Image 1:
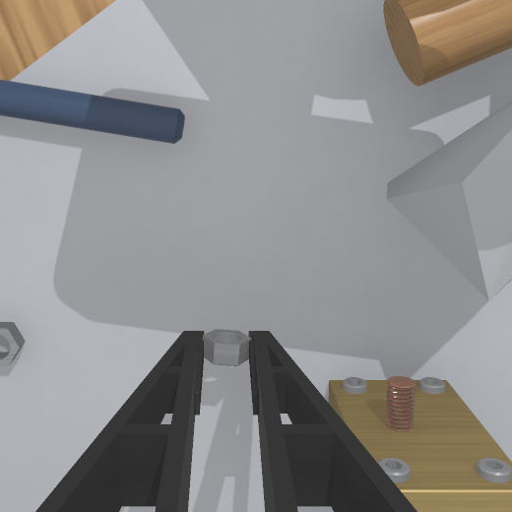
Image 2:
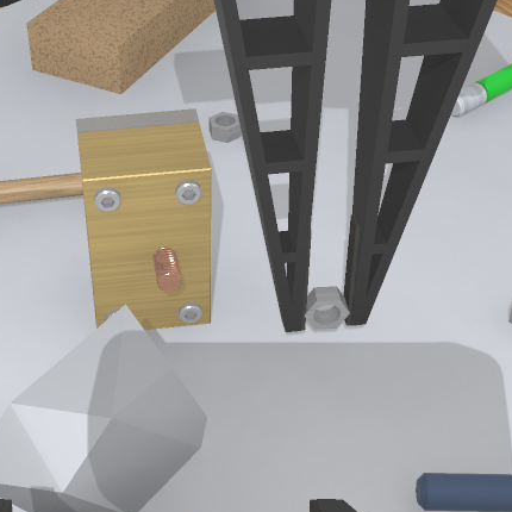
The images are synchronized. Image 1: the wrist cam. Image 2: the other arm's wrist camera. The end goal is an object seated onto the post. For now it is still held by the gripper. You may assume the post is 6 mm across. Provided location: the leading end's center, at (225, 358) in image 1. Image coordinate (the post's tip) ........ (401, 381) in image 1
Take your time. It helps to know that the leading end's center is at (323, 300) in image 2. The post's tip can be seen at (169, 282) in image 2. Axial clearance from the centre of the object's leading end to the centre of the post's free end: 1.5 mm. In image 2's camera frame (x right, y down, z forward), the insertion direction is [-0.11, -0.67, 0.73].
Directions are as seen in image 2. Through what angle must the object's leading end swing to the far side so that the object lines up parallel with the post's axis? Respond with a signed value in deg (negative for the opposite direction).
0
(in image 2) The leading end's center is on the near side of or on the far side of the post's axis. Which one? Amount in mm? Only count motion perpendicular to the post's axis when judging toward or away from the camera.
Far side, 17 mm
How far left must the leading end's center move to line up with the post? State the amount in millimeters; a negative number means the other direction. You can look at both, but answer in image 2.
35
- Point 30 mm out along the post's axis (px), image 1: (407, 244)
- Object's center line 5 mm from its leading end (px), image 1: (227, 337)
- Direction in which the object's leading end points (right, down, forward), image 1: [-0.07, 0.99, 0.15]
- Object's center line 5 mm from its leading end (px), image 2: (326, 314)
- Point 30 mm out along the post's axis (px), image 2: (185, 371)
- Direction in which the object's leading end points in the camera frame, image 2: [-0.04, -0.69, 0.73]
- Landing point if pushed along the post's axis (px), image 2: (322, 296)
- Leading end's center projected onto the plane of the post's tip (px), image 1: (225, 364)
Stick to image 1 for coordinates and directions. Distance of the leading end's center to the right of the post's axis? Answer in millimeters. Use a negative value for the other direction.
-39
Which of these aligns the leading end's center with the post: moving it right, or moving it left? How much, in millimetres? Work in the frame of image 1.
Right, 39 mm
